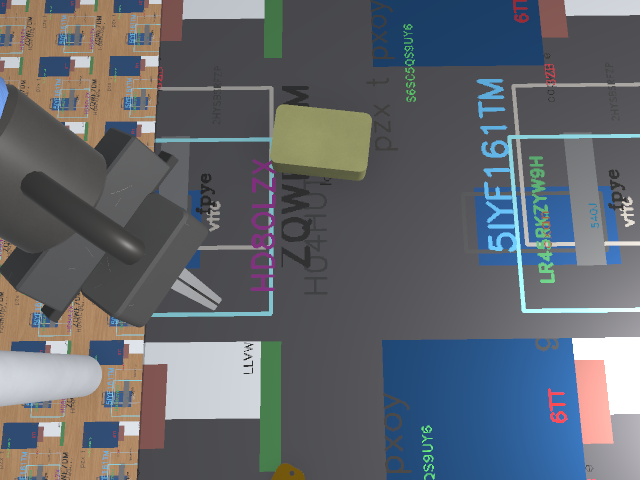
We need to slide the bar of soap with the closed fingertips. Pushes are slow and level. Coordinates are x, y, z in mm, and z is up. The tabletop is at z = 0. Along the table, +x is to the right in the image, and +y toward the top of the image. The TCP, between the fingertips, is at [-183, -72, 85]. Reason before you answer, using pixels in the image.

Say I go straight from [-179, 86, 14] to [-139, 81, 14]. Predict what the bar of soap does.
Center of mass: [321, 142]
Path: [241, 133] to [286, 137]
Looking along the push, its line passes 1 mm left of the center of mass.
That leaves almost no lever to turn it.
Answer: It slides along with almost no turn.
